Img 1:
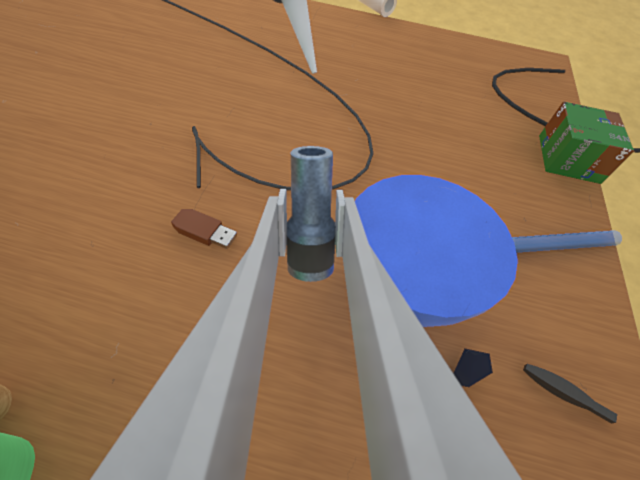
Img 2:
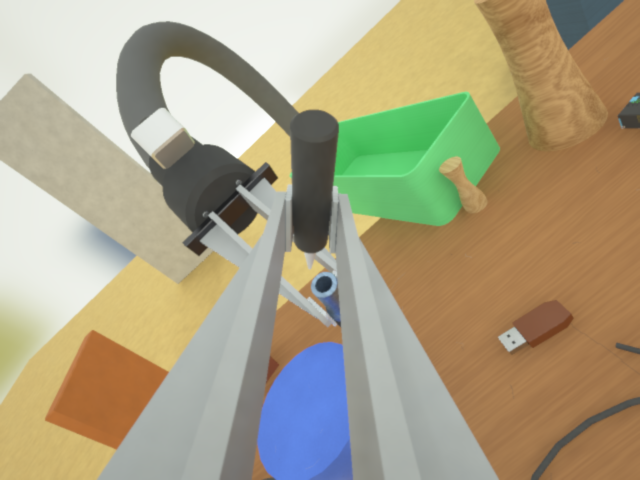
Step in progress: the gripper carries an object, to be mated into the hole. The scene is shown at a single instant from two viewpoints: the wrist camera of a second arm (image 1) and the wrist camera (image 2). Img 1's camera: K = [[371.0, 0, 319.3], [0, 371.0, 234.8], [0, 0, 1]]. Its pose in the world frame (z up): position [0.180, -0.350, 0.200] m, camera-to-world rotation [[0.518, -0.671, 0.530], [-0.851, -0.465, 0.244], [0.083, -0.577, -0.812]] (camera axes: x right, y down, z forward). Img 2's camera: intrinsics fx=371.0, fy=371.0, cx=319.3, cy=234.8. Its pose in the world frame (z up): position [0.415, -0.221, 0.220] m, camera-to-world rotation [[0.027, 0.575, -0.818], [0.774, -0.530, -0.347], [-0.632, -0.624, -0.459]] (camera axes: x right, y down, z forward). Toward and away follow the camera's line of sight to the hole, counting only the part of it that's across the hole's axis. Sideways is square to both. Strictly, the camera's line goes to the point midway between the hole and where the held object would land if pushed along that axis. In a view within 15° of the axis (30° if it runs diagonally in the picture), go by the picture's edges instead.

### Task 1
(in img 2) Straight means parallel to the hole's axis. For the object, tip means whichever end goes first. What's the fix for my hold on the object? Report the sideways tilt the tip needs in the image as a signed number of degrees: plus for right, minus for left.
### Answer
19°
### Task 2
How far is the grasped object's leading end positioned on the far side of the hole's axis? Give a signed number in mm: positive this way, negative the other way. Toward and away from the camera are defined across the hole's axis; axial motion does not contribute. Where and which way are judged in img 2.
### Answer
-4
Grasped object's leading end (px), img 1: x=314, y=72
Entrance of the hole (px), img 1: x=311, y=151
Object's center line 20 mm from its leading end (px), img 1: x=296, y=7
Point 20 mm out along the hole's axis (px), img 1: x=312, y=91
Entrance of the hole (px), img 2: x=323, y=284
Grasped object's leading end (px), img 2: x=309, y=267
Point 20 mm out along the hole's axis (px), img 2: x=309, y=267
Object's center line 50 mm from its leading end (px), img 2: x=312, y=200
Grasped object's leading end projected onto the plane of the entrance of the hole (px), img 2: x=327, y=289
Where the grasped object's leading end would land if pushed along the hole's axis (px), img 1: x=313, y=148
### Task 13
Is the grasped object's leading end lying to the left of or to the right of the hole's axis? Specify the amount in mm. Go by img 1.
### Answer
Right, 1 mm
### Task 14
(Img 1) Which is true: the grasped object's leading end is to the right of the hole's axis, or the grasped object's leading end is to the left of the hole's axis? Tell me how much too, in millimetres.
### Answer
Right, 1 mm
